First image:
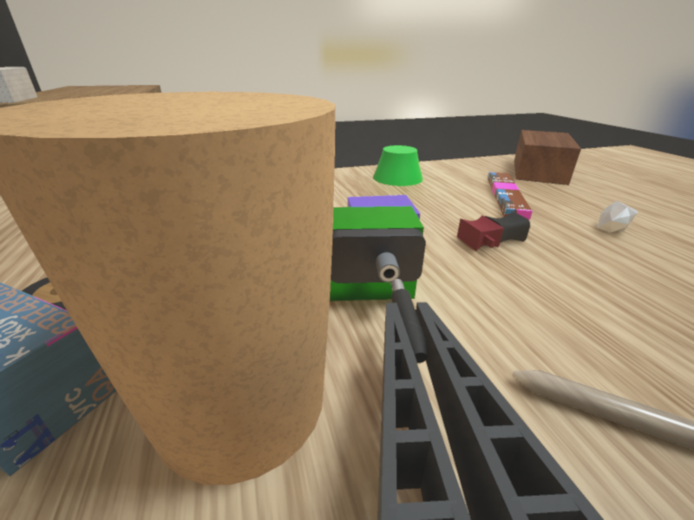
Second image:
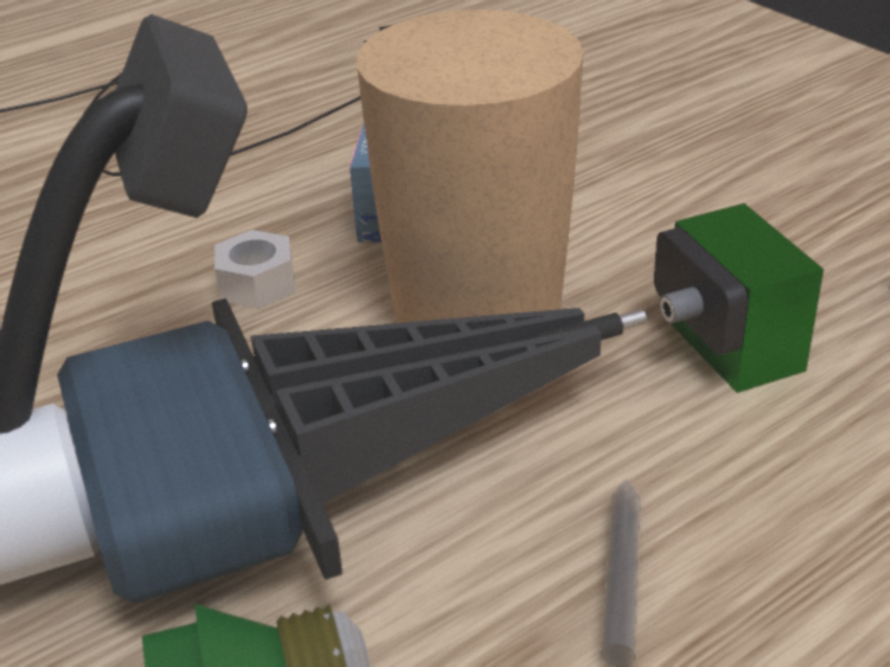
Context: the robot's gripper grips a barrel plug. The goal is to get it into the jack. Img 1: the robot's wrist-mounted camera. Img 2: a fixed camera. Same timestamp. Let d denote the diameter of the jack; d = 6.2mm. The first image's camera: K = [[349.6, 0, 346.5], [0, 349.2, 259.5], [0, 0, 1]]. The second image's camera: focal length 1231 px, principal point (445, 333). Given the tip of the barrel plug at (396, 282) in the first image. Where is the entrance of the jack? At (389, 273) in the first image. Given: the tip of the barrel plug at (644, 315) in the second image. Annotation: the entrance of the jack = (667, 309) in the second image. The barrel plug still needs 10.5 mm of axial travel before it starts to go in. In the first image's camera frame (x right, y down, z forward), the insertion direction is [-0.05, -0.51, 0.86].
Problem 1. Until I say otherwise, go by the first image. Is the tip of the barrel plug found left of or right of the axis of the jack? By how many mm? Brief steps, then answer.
Leading end at (396, 282), jack at (389, 273)
Gap along the axis ≈ 10.5 mm
Pushed straight in, it lands at (392, 271)
Its miss has a component of 3.9 px right
Scale that way ≈ 1.99 px/mm
Offset = 3.9 / 1.99 = 2.0 mm
Answer: Right, 2.0 mm
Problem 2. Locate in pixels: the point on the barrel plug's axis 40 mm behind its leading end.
(414, 341)
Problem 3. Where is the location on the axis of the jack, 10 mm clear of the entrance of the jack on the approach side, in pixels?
(392, 284)
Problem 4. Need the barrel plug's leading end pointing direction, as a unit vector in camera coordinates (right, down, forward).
[-0.05, -0.51, 0.86]
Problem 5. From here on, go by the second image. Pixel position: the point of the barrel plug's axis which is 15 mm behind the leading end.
(608, 326)
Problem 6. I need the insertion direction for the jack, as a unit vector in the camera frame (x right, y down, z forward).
[0.93, -0.26, 0.28]
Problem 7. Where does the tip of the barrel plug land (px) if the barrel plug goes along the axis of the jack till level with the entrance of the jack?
(669, 308)
